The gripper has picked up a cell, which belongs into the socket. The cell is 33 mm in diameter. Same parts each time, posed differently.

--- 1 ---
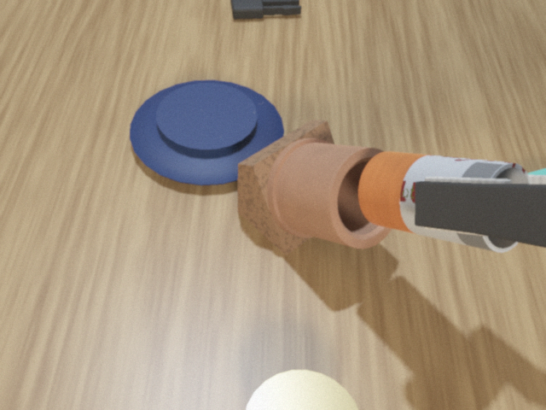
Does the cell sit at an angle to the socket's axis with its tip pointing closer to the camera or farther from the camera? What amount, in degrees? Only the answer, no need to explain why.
0°

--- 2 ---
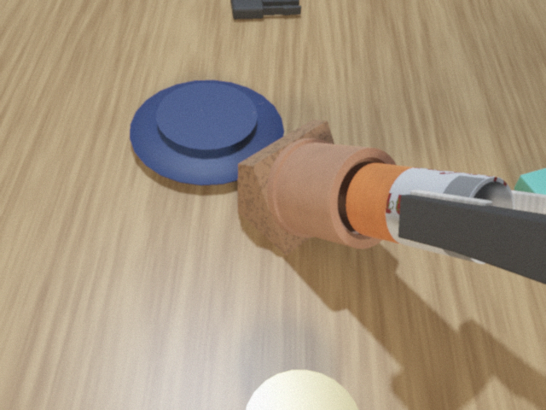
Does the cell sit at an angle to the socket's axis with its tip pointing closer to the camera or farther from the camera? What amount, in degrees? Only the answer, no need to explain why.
0°

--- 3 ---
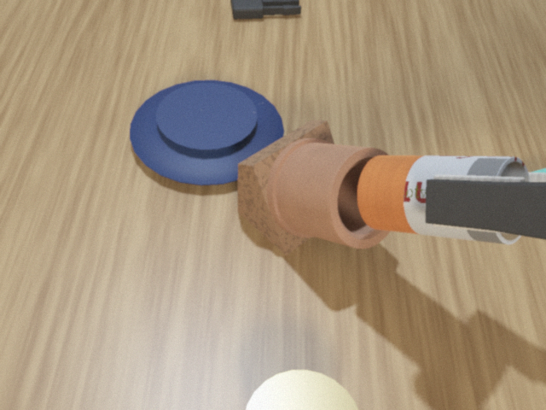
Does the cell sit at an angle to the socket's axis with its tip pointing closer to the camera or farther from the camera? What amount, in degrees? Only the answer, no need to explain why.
7° closer

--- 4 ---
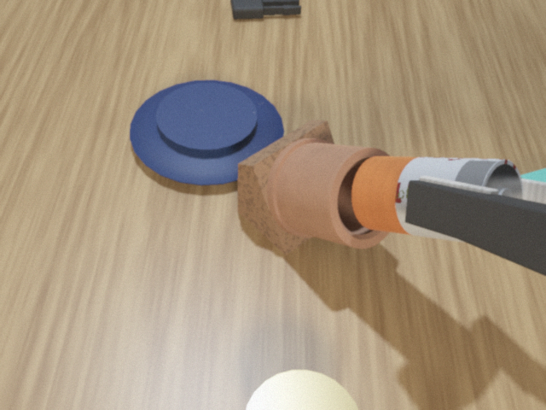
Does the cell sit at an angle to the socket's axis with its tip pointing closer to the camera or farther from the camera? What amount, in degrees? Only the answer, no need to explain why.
4° closer
